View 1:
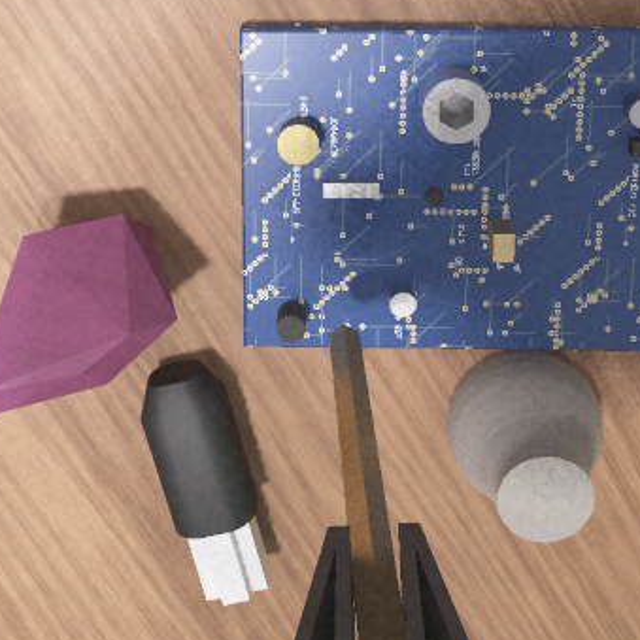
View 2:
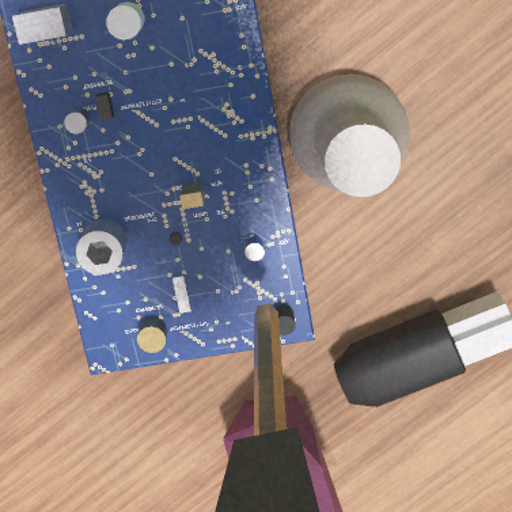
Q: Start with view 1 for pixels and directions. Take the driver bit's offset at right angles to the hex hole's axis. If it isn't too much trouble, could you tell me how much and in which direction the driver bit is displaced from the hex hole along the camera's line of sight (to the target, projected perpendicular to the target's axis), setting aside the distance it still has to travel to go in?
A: 32.7 mm away from the camera

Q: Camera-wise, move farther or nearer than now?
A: Nearer

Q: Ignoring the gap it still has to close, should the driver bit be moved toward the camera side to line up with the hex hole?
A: Yes

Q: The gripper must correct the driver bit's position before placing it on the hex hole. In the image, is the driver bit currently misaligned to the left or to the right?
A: To the left

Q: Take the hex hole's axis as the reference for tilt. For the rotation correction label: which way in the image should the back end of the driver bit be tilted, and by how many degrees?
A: Left, 3°

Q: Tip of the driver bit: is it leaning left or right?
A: Left.
